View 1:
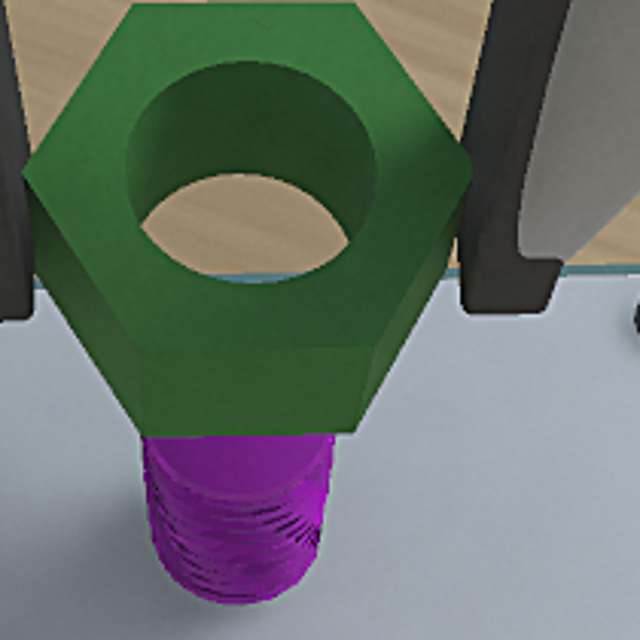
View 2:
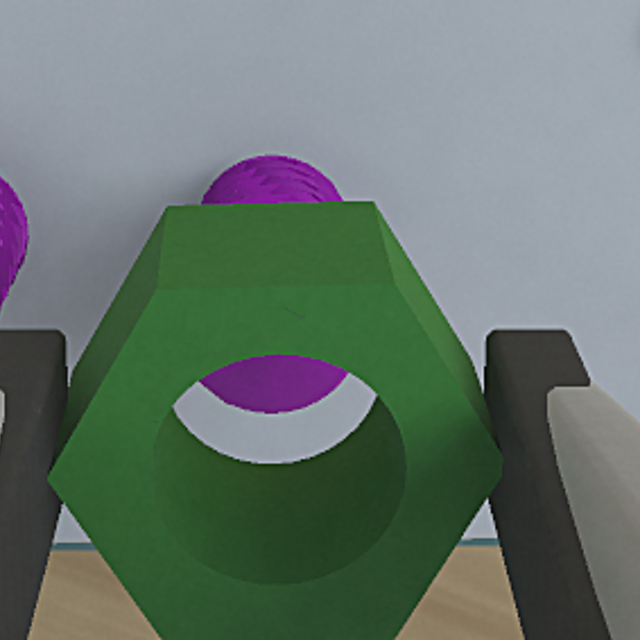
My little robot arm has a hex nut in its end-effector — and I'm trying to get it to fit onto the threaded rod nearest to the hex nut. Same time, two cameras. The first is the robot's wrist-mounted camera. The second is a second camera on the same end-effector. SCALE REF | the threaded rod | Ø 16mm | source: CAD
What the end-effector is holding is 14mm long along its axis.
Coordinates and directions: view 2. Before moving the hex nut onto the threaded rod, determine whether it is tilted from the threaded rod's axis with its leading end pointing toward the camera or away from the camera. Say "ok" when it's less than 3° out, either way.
ok
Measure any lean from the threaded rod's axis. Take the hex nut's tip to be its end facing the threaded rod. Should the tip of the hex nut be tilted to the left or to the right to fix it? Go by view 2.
The tip should be tilted to the right.
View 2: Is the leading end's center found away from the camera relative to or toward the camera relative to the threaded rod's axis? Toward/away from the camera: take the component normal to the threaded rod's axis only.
Toward
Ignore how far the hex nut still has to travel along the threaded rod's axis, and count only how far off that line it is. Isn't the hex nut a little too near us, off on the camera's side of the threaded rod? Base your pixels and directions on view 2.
Yes
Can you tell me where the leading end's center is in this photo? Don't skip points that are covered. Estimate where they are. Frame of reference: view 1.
(241, 274)
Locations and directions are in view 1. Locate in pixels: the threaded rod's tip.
(238, 409)
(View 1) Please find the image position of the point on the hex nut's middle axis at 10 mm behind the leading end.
(248, 199)
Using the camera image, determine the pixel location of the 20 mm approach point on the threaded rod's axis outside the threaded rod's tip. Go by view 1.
(241, 276)
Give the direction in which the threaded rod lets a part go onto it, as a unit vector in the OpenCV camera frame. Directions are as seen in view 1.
[0.00, 0.33, 0.95]
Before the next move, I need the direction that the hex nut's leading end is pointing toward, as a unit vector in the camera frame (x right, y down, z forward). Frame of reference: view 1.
[-0.03, 0.30, 0.95]
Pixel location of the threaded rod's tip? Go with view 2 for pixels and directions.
(271, 332)
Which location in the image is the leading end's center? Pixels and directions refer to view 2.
(272, 364)
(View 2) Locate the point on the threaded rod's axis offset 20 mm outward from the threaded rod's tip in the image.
(270, 464)
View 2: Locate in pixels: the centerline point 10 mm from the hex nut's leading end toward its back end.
(276, 440)
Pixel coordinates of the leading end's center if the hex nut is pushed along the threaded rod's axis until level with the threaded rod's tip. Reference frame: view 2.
(273, 287)
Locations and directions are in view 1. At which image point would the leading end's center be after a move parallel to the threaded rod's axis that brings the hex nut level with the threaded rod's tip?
(239, 362)
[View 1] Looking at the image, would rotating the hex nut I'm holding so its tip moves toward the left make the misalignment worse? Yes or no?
Yes
